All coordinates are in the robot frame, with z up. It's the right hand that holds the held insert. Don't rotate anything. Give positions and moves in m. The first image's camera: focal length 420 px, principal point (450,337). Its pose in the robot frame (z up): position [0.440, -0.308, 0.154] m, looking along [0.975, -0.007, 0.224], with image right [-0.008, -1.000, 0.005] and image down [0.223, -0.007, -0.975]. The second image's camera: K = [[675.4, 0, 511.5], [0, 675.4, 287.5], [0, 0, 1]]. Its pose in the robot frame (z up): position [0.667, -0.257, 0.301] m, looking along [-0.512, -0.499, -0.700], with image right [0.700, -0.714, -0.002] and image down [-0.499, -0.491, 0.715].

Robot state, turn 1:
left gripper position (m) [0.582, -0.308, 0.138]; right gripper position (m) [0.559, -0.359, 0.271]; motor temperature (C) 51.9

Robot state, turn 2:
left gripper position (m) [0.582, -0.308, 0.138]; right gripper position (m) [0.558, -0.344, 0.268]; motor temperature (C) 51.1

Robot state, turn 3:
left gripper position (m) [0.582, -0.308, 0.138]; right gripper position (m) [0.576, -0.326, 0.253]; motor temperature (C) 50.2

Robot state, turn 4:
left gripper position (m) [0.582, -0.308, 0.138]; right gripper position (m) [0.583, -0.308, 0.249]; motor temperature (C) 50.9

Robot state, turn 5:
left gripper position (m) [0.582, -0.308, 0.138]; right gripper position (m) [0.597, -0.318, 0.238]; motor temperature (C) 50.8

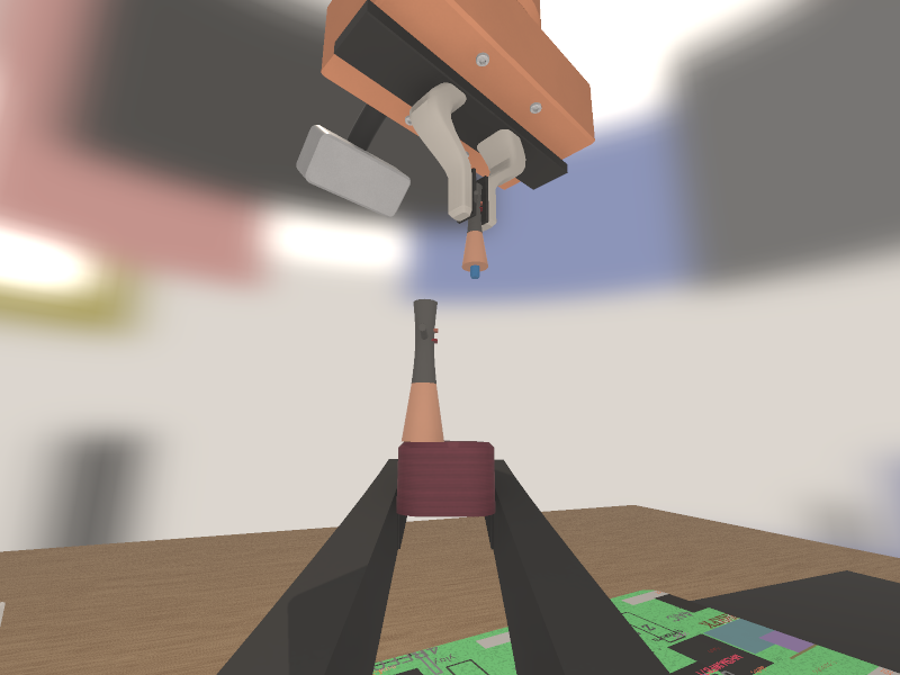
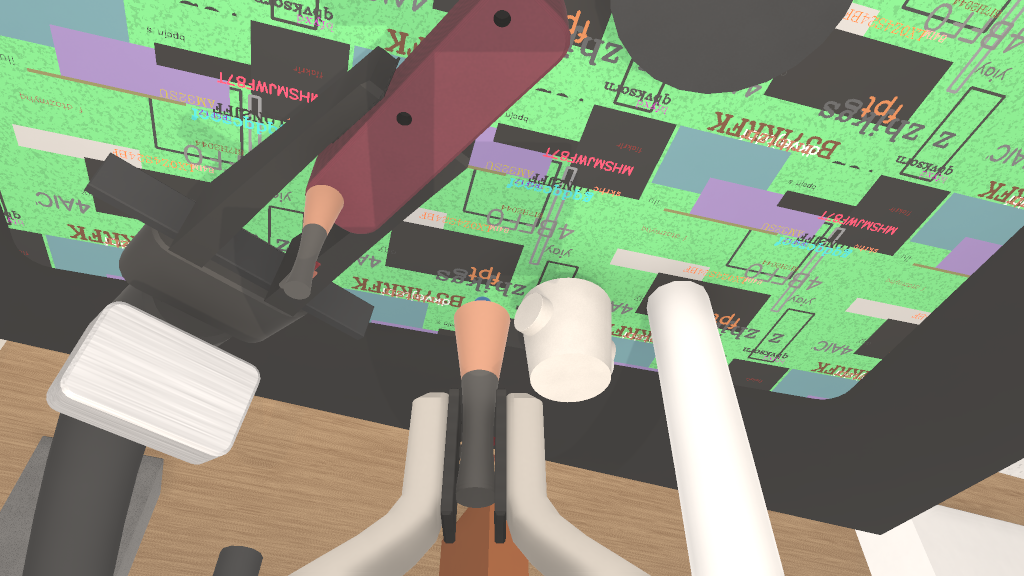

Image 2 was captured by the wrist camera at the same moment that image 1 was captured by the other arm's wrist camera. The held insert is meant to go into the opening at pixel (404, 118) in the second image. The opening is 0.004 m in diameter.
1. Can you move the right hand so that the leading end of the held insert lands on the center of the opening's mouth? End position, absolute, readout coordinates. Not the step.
[0.583, -0.301, 0.176]
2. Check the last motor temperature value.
50.8 C
